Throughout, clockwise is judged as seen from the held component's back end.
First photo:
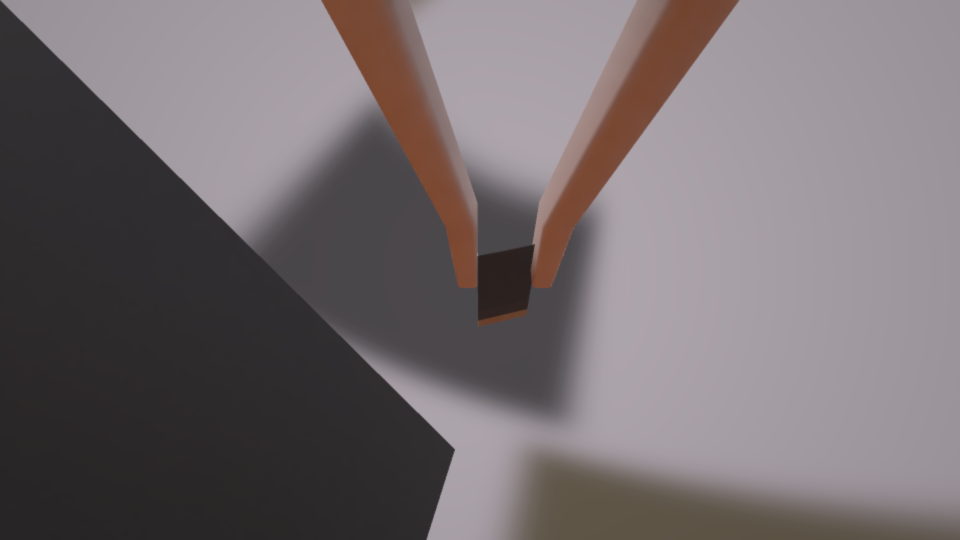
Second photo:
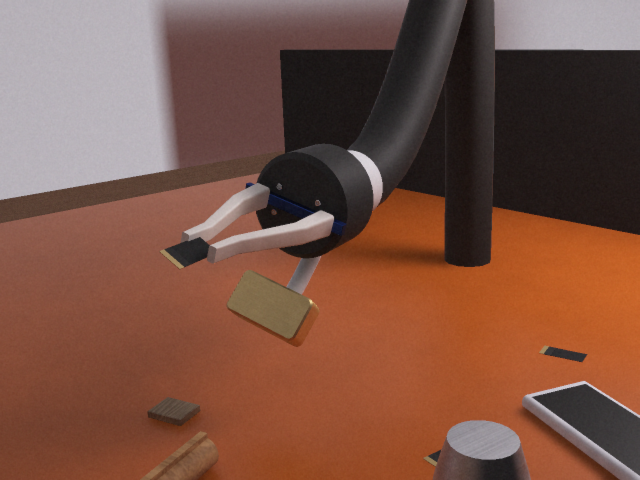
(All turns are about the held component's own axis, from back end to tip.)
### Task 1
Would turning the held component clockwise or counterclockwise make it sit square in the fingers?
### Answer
Clockwise
